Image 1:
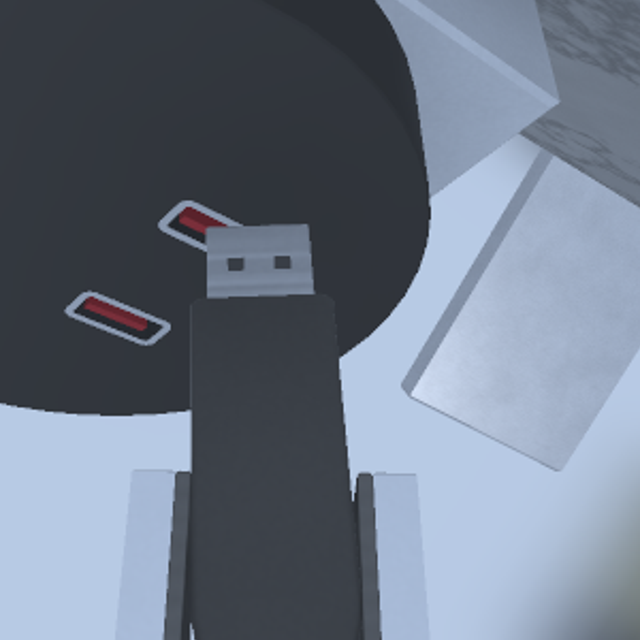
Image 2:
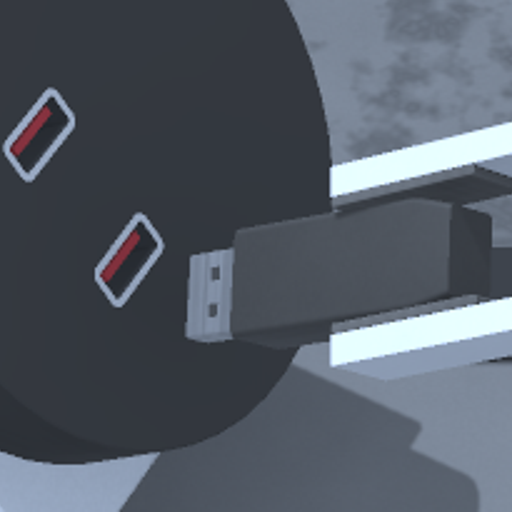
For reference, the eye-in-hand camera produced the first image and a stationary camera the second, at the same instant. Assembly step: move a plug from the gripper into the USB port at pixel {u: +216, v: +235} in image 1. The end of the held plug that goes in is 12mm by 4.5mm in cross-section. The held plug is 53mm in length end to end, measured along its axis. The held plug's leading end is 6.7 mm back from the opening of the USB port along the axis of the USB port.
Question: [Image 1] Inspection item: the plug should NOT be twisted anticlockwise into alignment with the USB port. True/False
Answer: True
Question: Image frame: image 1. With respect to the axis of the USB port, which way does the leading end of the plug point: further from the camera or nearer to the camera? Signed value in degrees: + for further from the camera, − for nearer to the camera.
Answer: -1
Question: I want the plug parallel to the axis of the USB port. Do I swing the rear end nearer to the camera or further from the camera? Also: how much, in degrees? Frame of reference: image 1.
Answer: Nearer, 1°
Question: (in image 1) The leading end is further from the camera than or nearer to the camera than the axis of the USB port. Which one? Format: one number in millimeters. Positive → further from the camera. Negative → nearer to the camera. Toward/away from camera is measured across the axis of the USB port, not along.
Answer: -7.8
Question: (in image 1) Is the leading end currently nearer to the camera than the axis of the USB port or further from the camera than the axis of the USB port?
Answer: Nearer
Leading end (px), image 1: (257, 236)
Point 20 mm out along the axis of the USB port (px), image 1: (214, 366)
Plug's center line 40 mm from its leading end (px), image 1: (273, 558)
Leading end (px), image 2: (198, 299)
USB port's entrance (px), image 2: (129, 259)
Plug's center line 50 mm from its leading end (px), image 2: (452, 257)
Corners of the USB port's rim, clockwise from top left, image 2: (140, 219), (158, 245), (117, 301), (98, 275)
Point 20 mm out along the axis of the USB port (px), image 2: (227, 239)
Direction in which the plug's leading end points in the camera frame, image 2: [-0.68, 0.21, 0.71]
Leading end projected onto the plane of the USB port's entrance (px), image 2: (166, 305)
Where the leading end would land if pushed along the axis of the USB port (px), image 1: (256, 194)
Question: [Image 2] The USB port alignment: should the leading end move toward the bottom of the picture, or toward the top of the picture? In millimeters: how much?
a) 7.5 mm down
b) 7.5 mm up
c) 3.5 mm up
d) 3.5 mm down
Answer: b
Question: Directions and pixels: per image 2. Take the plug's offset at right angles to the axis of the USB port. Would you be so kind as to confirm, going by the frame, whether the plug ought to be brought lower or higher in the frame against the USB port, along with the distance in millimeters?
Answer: Higher, 7.5 mm
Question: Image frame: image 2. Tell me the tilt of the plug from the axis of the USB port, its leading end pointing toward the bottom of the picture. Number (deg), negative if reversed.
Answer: -1
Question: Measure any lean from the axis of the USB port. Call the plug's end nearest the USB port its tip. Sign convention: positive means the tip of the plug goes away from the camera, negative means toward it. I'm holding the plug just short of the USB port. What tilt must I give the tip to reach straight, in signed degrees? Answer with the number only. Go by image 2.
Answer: -2
